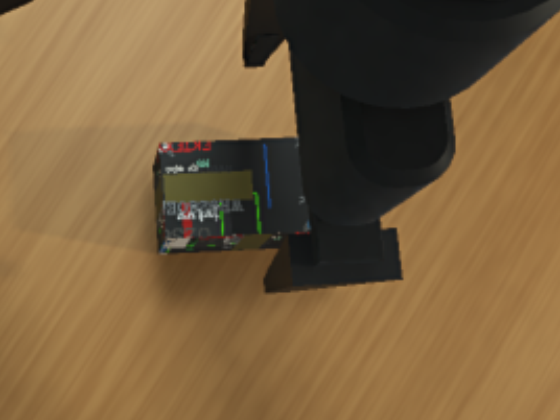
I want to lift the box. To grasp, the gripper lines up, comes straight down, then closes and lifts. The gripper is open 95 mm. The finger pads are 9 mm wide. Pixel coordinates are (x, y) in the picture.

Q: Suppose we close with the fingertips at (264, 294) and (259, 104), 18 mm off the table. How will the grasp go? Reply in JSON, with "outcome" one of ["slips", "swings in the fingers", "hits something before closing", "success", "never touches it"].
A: {"outcome": "success"}
